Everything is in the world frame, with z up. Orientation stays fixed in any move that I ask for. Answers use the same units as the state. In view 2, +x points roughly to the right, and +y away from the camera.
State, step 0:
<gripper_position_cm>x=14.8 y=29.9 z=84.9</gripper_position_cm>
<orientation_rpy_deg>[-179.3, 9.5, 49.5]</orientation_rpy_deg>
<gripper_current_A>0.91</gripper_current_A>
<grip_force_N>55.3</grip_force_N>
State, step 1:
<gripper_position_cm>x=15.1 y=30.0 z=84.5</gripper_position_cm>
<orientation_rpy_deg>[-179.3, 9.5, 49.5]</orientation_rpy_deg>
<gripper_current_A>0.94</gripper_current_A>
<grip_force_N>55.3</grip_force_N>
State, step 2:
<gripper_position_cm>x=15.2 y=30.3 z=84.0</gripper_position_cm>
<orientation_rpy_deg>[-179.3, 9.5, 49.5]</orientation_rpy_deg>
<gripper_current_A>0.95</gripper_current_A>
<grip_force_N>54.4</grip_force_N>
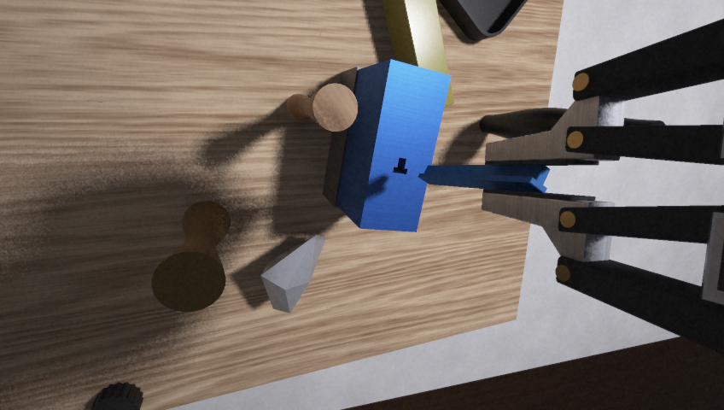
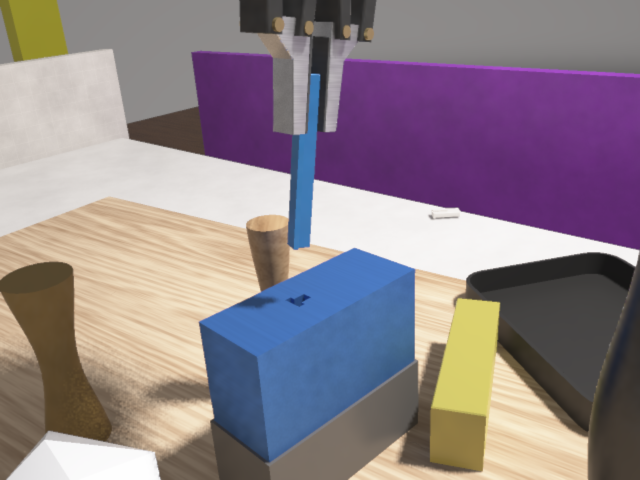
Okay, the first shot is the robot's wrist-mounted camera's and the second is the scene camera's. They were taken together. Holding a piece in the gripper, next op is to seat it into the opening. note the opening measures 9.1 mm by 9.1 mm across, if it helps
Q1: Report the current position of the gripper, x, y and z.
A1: x=15.2 y=30.3 z=84.0
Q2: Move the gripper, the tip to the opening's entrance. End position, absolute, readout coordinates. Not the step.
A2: x=15.0 y=30.4 z=81.4
